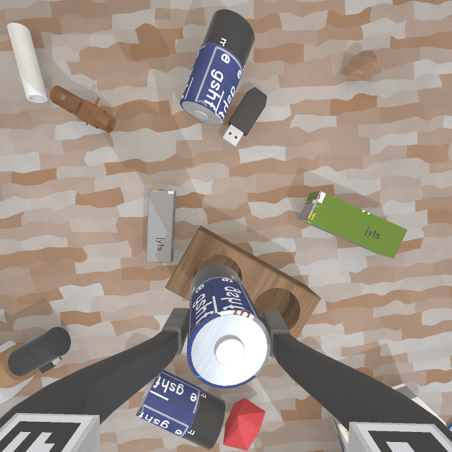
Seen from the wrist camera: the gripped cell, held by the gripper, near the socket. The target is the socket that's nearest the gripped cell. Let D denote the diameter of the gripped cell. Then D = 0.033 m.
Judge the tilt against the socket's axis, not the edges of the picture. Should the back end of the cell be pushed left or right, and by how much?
Left, 5.8°
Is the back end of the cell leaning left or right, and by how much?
Right, 5.8°
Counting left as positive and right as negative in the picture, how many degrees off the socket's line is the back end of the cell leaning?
-5.8°
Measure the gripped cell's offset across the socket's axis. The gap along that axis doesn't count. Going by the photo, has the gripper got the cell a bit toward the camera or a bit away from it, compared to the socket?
A bit away from the camera, 2 mm.
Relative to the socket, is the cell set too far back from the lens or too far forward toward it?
Too far back from the lens, 2 mm.
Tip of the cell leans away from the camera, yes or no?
No
